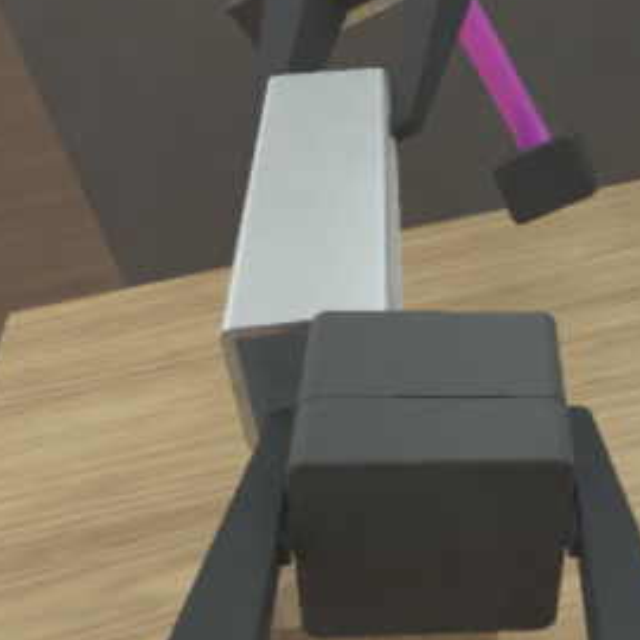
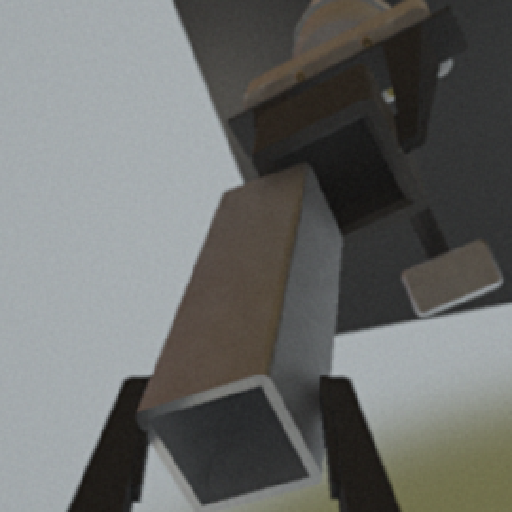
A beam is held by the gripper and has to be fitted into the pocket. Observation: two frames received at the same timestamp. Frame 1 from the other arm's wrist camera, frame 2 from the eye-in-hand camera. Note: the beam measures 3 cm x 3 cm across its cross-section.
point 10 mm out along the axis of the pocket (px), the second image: (342, 196)
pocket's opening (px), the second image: (340, 182)
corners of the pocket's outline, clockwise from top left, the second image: (273, 163), (363, 119), (406, 200), (320, 240)
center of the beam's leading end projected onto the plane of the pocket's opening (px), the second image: (283, 213)
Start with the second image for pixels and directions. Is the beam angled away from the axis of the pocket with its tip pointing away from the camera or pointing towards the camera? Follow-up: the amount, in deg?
away, 1°
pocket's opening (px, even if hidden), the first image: (434, 400)
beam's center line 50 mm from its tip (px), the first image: (327, 237)
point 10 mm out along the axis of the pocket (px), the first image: (435, 363)
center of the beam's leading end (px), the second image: (282, 217)
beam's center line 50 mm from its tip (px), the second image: (263, 303)
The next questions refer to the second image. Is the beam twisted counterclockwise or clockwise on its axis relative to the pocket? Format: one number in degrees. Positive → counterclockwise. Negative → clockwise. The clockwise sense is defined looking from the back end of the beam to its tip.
-5
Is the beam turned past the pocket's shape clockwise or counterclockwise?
clockwise
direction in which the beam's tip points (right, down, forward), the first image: [0.16, 0.55, -0.82]
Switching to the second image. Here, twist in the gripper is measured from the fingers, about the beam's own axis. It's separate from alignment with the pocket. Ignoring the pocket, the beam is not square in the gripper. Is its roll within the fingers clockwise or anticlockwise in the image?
Anticlockwise
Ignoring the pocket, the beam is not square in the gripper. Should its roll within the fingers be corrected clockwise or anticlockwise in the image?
Clockwise
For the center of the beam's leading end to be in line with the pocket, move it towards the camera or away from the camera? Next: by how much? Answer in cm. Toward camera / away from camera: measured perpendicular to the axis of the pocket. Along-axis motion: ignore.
towards, 1.08 cm
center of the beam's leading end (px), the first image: (318, 385)
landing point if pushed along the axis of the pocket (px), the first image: (316, 397)
